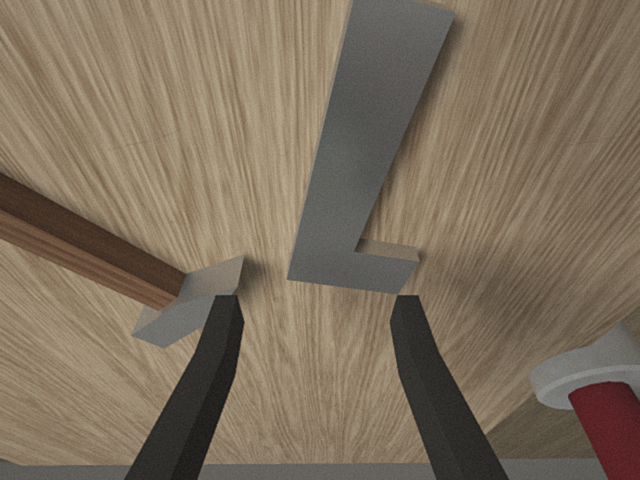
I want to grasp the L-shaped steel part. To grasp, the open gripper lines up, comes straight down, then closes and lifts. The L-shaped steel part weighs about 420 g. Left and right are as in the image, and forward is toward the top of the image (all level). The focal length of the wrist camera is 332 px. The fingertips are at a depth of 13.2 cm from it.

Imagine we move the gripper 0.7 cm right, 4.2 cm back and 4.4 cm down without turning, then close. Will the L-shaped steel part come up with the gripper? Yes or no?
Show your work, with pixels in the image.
Open fingertips: (277, 285) and (380, 285)
Their height above the table: 0.8 cm
Way in: a finger hits the L-shaped steel part at (398, 278).
Answer: No
